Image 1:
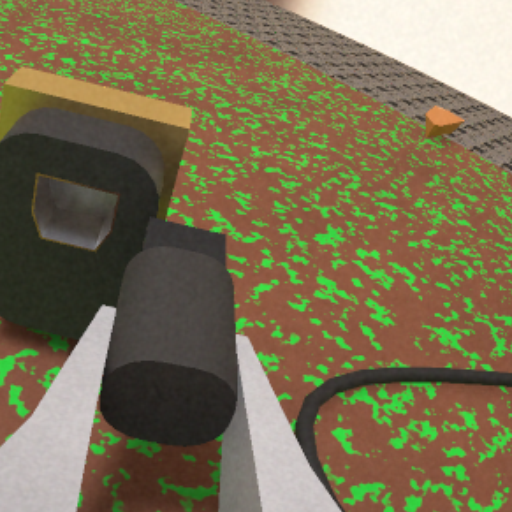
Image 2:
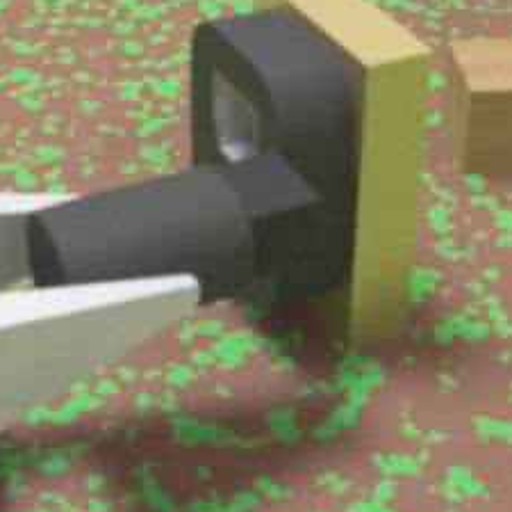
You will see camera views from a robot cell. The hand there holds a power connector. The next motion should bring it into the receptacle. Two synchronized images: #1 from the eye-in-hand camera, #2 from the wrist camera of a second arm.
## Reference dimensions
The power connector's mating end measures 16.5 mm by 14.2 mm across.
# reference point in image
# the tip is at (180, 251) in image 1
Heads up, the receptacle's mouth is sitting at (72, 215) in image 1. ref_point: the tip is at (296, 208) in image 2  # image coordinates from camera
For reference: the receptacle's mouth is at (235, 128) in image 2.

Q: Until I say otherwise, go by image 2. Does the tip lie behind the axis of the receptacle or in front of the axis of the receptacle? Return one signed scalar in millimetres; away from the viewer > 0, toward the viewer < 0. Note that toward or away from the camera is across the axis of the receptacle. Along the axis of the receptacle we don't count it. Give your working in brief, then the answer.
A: Image 2: tip at (296, 208), receptacle at (235, 128)
Image 1: tip at (180, 251), receptacle at (72, 215)
Let g be the gap along the axis, d the offset away from image 2's camera, and s the offset downward in image 2
s ≈ 16.5 mm
In image 2 it looks -7.0 mm out along the axis: 0.92 g + 0.38 d - 0.01 s = -7.0
In image 1 it looks 24.5 mm across the axis (right is positive): -0.68 d + 0.73 s = 24.5
Solving: g = 0.1 mm, d = -18.3 mm
Answer: -18.3
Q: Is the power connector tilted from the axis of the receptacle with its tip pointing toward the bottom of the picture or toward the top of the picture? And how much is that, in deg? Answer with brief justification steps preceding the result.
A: Tip at (296, 208)
30 mm back along its center line: (135, 253)
If it were straight, that would be at (134, 253)
The difference has a component of 0.4 px toward the bottom of the picture
At about 6.18 px/mm, that's 0.4 / 6.18 = 0.1 mm
Its rear end leans asin(0.1 / 30) = 0° that way
Answer: 0°
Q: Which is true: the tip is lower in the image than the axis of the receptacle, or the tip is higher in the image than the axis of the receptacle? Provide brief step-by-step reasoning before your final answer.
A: Tip at (296, 208), receptacle at (235, 128)
Gap along the axis ≈ 0.2 mm
Pushed straight in, it lands at (297, 208)
Its miss has a component of 92.5 px toward the bottom of the picture
Scale that way ≈ 5.62 px/mm
Offset = 92.5 / 5.62 = 16.5 mm
Answer: lower
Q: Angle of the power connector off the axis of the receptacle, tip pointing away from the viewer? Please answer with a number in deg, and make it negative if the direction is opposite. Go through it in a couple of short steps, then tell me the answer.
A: If it were straight, the power connector would be seen about 66° from end-on
It's seen about 66° from end-on
Its rear end leans 66 - 66 = 0°
Answer: 0
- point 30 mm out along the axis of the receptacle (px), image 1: (37, 301)
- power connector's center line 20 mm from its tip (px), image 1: (175, 309)
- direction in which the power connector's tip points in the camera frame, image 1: [-0.03, -0.43, 0.90]
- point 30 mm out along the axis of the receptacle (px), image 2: (82, 166)
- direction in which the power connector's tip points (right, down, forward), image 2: [0.89, -0.21, 0.40]
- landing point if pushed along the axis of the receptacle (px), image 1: (180, 251)
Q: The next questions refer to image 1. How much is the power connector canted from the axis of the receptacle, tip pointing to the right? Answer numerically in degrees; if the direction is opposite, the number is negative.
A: 0
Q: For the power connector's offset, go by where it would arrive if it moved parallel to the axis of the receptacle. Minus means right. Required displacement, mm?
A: 24.5 mm
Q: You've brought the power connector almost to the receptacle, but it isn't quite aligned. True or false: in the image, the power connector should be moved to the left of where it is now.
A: True
